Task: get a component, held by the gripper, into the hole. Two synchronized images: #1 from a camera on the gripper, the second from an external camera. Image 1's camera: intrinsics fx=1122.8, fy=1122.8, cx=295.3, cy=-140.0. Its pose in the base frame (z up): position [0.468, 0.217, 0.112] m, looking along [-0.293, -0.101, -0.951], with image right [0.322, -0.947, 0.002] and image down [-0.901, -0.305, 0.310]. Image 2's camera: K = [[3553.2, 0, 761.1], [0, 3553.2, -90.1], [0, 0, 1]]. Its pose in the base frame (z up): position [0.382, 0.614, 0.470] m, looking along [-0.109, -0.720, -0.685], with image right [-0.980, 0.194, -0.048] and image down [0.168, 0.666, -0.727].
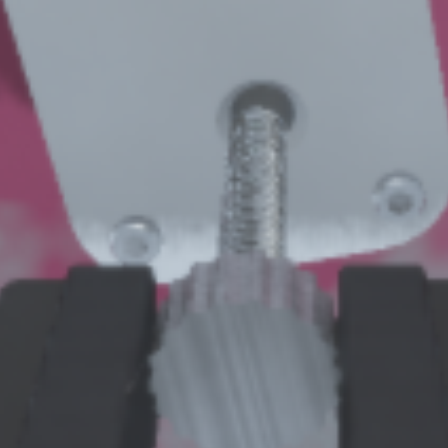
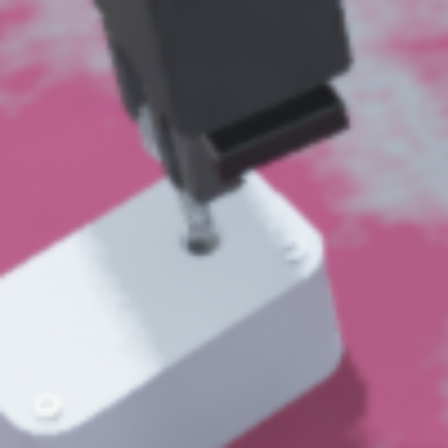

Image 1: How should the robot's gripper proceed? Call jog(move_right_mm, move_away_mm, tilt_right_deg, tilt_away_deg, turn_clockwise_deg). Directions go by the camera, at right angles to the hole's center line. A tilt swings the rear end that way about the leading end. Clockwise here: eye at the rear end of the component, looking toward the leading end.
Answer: jog(0.3, 0.1, 0, 0, 0)
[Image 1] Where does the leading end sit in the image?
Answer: (257, 131)
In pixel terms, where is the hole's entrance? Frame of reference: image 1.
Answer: (262, 120)
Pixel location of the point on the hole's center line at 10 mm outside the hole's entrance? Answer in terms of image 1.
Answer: (259, 188)
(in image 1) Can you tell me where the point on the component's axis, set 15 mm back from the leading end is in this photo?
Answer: (251, 243)
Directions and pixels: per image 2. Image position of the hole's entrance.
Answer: (202, 238)
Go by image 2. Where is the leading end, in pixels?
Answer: (201, 232)
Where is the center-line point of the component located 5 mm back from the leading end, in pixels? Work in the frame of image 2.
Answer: (196, 212)
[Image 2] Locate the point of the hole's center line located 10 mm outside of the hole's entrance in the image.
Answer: (193, 198)
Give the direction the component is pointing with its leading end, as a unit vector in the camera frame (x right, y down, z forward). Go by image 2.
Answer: [0.05, 0.73, 0.68]
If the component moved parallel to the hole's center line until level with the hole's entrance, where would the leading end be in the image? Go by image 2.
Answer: (203, 240)
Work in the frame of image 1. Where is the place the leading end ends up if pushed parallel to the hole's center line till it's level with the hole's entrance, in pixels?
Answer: (258, 119)
